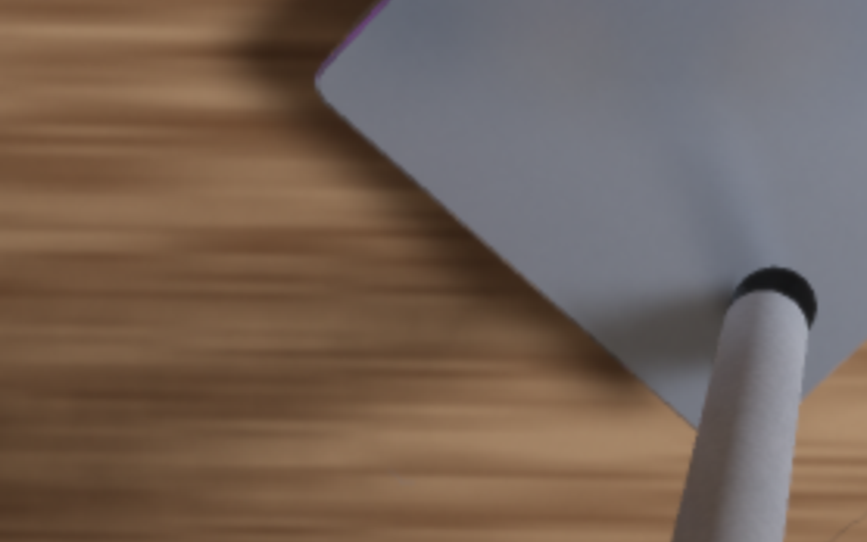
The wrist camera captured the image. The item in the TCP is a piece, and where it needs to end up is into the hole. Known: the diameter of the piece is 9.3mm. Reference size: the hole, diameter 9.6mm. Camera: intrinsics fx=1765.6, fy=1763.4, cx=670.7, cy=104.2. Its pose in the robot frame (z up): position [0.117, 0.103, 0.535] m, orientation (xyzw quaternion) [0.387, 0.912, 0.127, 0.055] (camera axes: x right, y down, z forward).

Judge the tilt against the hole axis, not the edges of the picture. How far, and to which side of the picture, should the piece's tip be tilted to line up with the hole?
6.6° to the left
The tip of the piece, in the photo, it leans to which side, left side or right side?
right
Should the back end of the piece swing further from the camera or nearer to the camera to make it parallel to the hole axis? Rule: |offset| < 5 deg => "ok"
ok
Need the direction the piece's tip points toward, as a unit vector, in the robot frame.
[-0.08, 0.09, -0.99]
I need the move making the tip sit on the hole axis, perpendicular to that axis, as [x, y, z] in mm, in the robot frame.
[-1.8, -0.2, 0.0]
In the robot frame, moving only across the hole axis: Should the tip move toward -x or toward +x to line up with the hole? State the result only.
-x
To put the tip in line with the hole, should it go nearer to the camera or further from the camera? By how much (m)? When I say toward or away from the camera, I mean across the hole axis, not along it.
0.001 m nearer
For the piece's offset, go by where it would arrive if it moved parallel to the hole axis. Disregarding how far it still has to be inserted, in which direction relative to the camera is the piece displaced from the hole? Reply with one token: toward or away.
away
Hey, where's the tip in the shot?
(765, 330)
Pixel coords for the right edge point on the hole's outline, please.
(816, 301)
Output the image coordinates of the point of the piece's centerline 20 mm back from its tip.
(751, 409)
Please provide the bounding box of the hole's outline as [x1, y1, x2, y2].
[731, 267, 816, 346]
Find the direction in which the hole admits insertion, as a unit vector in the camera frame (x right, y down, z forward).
[0.00, -0.27, 0.96]
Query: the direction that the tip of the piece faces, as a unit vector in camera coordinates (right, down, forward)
[0.12, -0.27, 0.96]
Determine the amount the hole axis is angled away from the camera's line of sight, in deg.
22.6
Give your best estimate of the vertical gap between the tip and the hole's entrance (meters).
0.003
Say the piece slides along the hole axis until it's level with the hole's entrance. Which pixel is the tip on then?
(763, 318)
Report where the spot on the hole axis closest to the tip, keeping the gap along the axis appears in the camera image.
(775, 318)
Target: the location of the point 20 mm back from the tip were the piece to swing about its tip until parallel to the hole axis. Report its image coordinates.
(775, 410)
